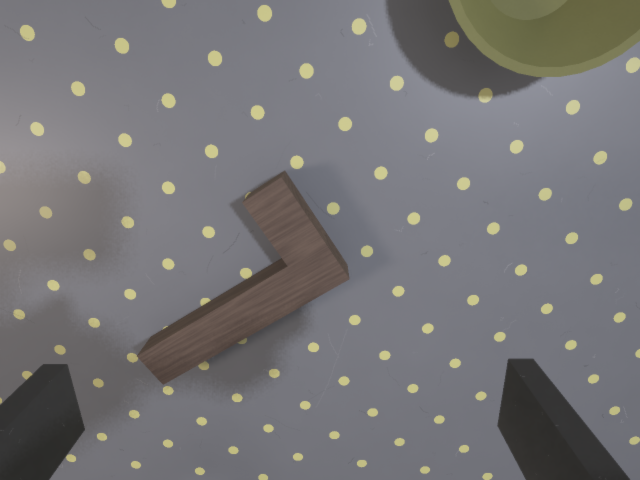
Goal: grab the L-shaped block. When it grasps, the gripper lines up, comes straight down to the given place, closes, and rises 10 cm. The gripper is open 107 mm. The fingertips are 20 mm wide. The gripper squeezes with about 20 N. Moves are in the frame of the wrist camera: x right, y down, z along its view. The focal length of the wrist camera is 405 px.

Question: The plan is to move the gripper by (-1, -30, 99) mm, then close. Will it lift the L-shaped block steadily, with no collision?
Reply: Yes.

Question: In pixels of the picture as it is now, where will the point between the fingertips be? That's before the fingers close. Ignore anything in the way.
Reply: (302, 257)
